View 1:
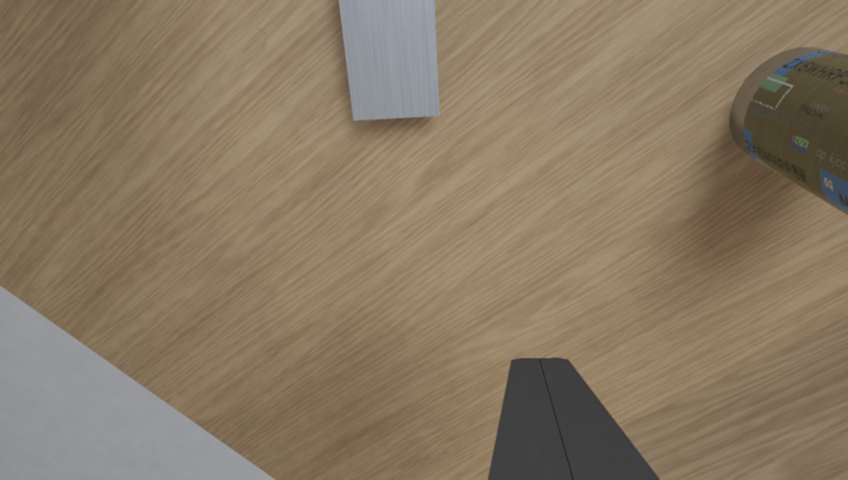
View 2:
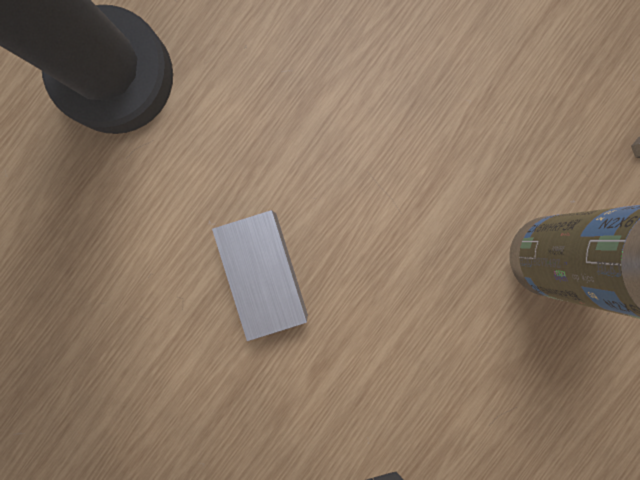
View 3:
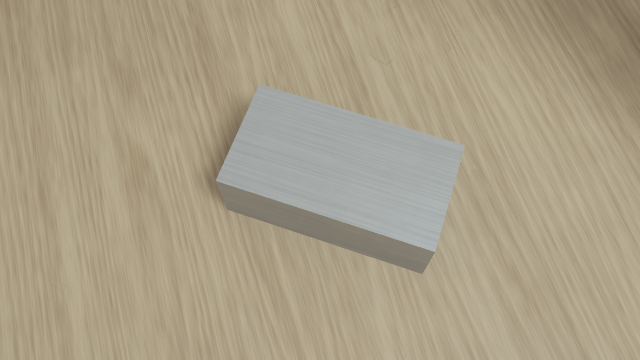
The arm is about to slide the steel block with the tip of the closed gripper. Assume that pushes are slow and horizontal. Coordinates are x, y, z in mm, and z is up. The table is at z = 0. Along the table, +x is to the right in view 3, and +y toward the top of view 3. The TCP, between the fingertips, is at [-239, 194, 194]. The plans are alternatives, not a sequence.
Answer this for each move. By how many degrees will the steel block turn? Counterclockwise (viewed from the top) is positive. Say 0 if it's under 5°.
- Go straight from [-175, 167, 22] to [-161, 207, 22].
22
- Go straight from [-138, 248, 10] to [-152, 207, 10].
-36
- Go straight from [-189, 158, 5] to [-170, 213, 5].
0
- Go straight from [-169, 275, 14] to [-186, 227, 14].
26
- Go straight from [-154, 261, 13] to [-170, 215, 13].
0
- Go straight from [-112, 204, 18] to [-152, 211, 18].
0
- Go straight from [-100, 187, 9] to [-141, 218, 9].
6
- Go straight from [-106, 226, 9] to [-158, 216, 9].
0
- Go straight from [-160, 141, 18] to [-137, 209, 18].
36
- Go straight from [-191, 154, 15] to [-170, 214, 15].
0
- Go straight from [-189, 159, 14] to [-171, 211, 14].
0
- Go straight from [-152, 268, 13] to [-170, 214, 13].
0
